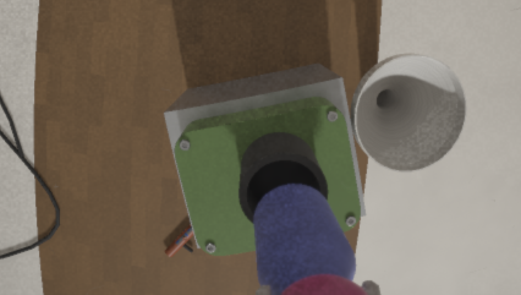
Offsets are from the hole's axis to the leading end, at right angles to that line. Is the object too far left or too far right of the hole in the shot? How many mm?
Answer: Right, 1 mm
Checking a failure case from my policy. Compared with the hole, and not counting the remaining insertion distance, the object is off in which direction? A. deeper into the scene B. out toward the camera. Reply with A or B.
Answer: A
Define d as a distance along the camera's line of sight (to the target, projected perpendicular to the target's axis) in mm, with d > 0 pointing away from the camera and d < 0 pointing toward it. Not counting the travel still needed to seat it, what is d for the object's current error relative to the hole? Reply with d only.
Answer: 5
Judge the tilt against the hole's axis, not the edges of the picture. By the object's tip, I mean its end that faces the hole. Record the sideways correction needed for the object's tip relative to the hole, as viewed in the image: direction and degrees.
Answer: Right, 2°
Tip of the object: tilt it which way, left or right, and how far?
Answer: 2° to the right
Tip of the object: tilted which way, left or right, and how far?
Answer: 2° to the left
